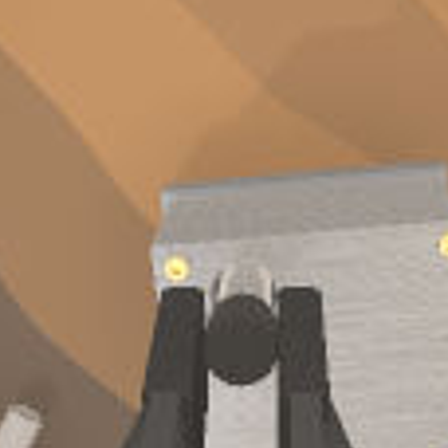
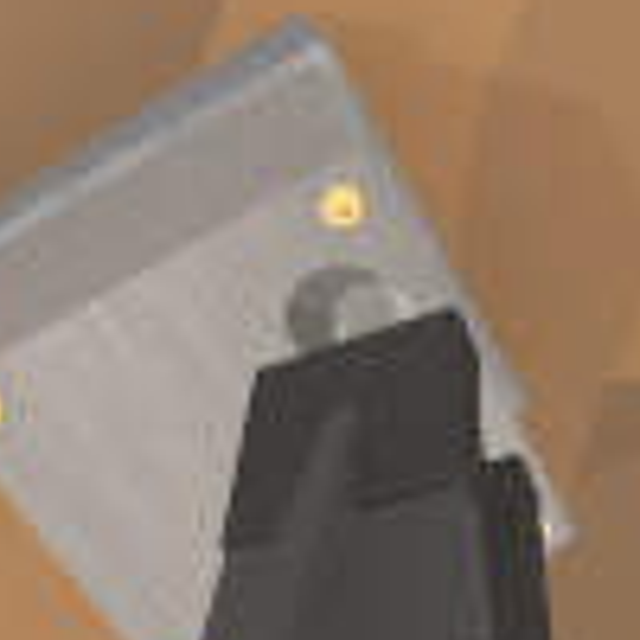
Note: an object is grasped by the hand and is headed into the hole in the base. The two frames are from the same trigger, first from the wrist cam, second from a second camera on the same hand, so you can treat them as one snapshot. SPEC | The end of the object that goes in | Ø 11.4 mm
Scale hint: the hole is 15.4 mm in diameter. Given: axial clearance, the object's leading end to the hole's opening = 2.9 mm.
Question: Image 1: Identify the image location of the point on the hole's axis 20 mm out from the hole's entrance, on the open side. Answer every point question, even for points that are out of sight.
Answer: (240, 326)
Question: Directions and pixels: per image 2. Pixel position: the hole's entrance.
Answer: (339, 315)
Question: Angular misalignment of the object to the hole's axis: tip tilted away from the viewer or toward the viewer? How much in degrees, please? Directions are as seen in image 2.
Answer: Unclear from this view: somewhere between 29 degrees toward and 13 degrees away. I'd look again from closer, or from another side.
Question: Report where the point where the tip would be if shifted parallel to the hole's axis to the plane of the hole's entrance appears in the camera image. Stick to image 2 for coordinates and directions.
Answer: (368, 307)
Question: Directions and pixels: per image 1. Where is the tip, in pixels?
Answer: (246, 281)
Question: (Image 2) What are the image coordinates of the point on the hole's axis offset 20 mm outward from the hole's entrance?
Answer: (360, 382)
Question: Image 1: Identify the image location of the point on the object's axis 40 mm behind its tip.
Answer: (240, 351)
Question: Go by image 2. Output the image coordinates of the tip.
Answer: (371, 316)
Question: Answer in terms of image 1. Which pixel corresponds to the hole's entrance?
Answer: (243, 294)
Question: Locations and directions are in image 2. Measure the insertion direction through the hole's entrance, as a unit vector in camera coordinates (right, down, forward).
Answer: [-0.20, -0.43, 0.88]
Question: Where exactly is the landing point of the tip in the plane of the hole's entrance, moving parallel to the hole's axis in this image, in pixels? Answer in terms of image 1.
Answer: (246, 277)
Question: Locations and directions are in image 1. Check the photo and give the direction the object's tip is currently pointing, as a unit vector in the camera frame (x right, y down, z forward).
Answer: [0.00, -0.31, 0.95]
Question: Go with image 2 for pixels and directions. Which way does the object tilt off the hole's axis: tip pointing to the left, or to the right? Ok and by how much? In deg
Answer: Hard to tell from this view: probably between 15 degrees left and 26 degrees right. I'd look again from closer, or from another side.
